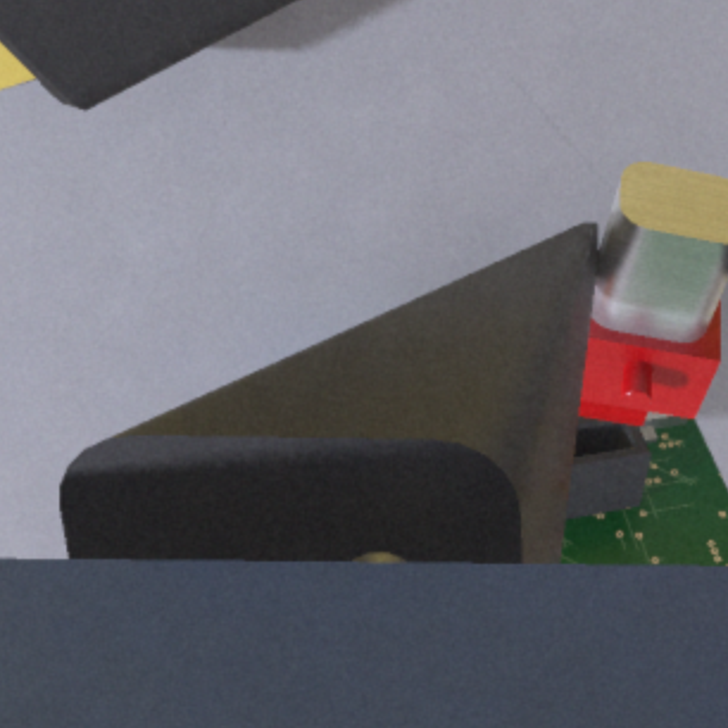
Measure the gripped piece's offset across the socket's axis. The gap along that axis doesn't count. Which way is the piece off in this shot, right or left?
It's off to the right.
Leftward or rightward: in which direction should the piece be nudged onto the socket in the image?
Leftward
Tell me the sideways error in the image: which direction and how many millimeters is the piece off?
Right, 1.3 mm
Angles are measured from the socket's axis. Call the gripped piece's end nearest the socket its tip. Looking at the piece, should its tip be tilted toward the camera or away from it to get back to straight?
toward
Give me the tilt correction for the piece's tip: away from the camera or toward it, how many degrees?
Toward the camera, 7°
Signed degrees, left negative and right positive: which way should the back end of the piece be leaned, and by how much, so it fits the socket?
-5°
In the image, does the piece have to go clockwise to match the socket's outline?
No.
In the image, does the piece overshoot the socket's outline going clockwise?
Yes.
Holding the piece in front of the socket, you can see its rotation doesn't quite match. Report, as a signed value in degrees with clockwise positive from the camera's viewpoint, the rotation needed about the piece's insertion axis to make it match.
-19 degrees
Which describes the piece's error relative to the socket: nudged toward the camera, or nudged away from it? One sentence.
It's nudged toward the camera.
